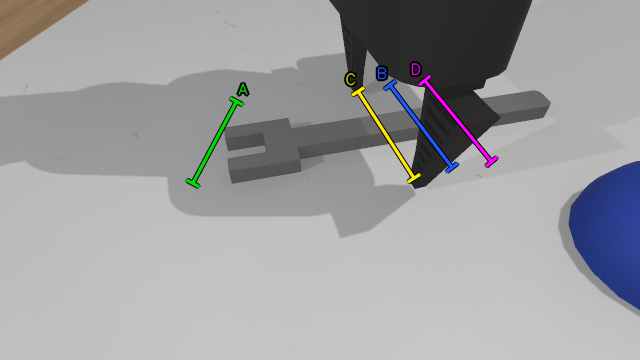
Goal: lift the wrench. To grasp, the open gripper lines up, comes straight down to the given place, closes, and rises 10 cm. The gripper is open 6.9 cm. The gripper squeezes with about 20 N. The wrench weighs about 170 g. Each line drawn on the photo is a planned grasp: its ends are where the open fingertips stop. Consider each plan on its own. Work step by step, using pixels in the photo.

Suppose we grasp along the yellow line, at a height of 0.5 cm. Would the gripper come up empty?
Open fingertips: (358, 91) and (414, 178)
Way in: clear.
The fingers overlap it by 0.3 cm from their tips.
Width at the pads: 1.3 cm
Once gripped, the pads press on it head-on.
Weight: about 170 g
Center of mass: (380, 129), 0.1 cm horizontally from the middle of where it's gripped
The pads can hold that.
Answer: No.

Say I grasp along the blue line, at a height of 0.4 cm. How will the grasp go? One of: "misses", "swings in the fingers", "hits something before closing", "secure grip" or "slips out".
Open fingertips: (390, 85) and (451, 167)
Way in: clear.
The fingers overlap it by 0.4 cm from their tips.
Width at the pads: 1.3 cm
Once gripped, the pads press on it head-on.
Weight: about 170 g
Center of mass: (380, 129), 2.0 cm horizontally from the middle of where it's gripped
The pads can hold that.
Answer: secure grip
